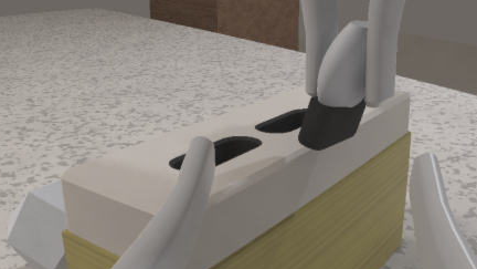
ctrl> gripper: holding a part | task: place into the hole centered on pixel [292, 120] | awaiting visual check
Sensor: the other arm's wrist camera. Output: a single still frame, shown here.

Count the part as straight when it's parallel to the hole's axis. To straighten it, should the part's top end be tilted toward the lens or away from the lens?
Away from the lens, 5 degrees.
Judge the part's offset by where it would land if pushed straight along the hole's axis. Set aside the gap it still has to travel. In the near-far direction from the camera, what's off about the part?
It's too near the camera.
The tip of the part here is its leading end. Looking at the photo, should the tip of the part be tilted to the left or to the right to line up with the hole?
To the right.
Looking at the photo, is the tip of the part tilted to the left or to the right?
To the left.
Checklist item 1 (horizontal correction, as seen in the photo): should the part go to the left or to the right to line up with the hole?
Left
